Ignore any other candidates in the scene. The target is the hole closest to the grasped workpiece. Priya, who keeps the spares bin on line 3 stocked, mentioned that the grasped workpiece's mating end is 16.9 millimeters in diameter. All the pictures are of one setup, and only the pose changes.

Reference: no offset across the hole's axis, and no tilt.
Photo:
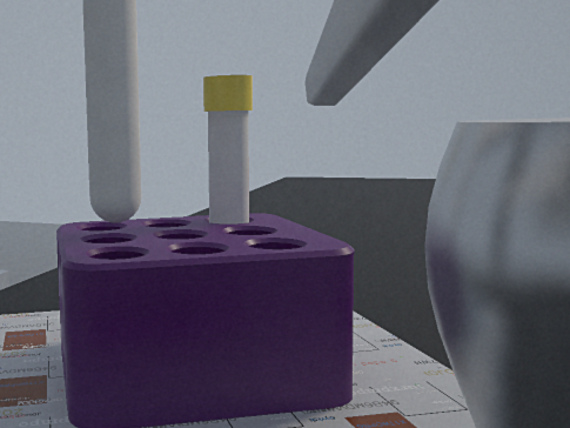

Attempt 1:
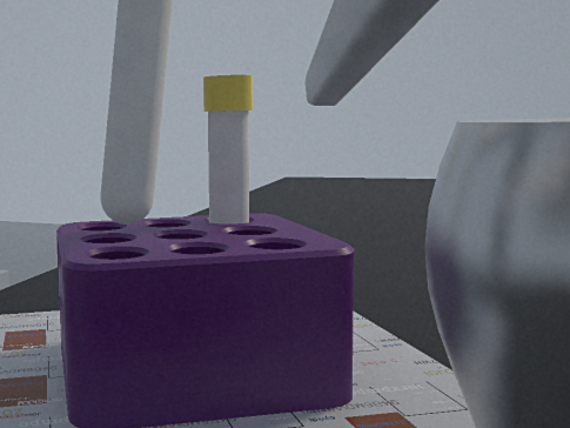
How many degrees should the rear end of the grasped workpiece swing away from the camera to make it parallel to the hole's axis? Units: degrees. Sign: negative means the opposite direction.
-3

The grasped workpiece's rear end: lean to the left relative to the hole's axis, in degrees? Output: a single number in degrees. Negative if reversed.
-7

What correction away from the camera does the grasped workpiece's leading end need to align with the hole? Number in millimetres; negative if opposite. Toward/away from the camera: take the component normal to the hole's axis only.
7.9

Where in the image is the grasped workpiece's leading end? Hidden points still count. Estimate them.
(124, 223)

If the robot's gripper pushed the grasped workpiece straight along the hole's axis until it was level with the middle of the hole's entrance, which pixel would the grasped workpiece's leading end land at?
(125, 257)

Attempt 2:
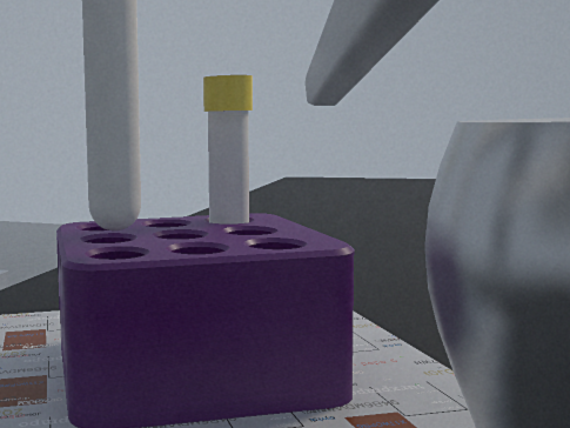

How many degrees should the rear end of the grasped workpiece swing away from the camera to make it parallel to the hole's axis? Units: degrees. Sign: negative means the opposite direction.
1

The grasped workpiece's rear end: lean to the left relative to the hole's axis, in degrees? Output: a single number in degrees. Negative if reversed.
0

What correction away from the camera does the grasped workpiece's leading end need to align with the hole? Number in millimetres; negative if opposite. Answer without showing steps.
3.1

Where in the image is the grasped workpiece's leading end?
(115, 229)

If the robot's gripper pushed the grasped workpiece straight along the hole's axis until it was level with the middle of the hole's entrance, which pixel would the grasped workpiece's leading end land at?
(116, 254)

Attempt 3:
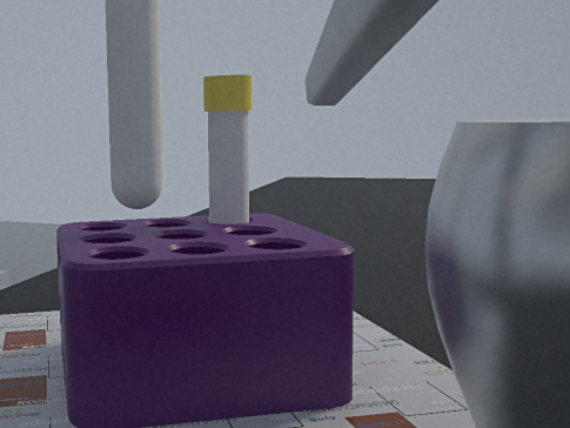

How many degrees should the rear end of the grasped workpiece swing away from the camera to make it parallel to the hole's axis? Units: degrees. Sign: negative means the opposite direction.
0

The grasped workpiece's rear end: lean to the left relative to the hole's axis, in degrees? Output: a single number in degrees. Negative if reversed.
0

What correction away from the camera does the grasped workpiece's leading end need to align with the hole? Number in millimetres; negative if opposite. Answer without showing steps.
1.3

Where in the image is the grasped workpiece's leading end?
(137, 208)

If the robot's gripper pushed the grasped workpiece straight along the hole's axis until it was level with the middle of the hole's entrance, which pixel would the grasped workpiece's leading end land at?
(138, 252)

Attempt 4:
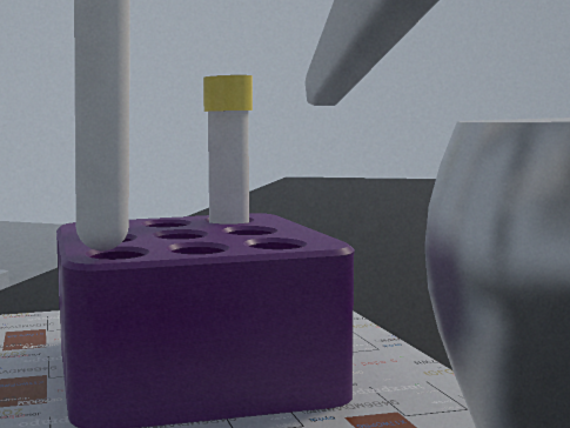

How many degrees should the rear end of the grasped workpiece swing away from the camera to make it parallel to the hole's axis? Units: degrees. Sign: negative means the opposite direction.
2

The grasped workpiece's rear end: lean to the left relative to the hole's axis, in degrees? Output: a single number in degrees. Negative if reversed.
-2

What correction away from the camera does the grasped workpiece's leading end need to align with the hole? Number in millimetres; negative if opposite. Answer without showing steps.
4.8

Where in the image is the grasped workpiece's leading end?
(102, 249)

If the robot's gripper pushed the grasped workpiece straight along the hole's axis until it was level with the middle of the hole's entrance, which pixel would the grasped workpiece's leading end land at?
(102, 256)

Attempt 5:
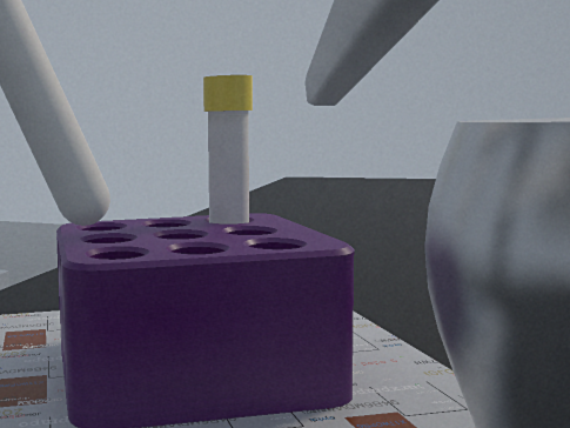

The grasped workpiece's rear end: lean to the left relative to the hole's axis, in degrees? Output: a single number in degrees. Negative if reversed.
23

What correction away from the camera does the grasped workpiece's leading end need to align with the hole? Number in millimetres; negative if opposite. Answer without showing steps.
5.3

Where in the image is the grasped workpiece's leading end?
(94, 222)

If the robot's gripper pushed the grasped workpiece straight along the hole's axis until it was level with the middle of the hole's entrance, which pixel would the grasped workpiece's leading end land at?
(95, 256)
